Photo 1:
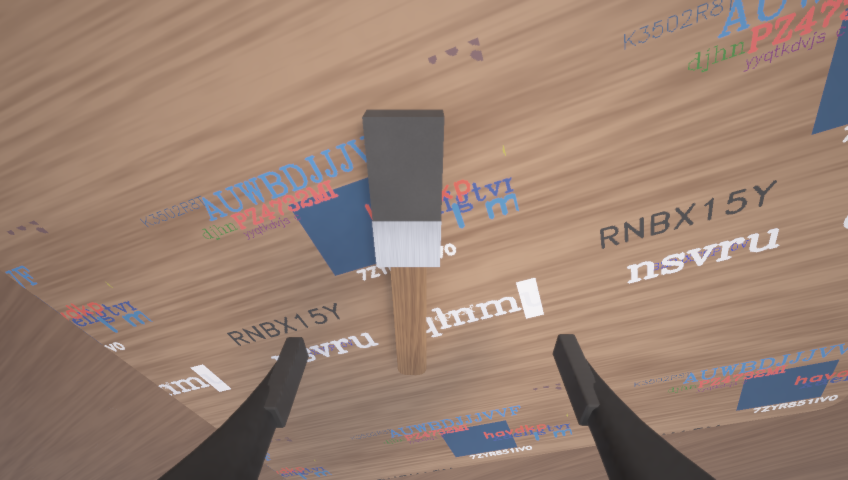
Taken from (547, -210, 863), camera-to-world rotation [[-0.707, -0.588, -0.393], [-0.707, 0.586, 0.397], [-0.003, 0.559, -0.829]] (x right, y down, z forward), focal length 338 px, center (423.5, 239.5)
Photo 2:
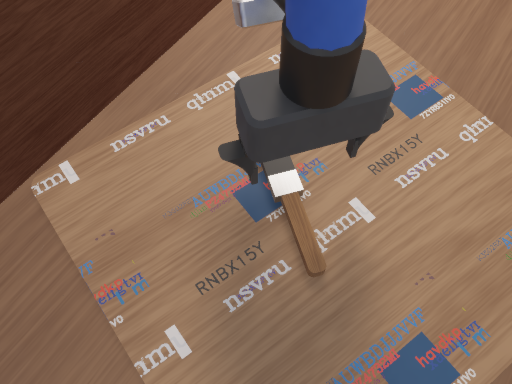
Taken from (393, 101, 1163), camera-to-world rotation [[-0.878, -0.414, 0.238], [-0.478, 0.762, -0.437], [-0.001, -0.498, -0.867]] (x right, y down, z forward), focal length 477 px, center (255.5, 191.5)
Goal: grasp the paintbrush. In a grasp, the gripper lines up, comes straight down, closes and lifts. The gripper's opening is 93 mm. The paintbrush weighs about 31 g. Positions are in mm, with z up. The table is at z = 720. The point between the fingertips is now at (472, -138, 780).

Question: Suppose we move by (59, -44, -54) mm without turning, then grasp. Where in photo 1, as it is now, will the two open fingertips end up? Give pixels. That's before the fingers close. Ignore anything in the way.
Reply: (282, 109) and (522, 104)

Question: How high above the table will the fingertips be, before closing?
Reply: 6 mm

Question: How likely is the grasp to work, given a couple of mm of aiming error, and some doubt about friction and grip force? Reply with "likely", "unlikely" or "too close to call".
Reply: likely

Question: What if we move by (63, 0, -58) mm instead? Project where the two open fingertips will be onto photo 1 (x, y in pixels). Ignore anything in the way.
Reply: (225, 174) and (433, 170)

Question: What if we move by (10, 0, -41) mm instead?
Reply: (313, 264) and (514, 261)

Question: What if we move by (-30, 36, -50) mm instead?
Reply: (339, 327) and (501, 325)

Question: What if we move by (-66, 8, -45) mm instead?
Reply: (419, 341) and (582, 340)

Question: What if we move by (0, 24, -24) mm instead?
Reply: (292, 327) and (493, 324)

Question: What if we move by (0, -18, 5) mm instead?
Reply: (332, 334) and (605, 331)
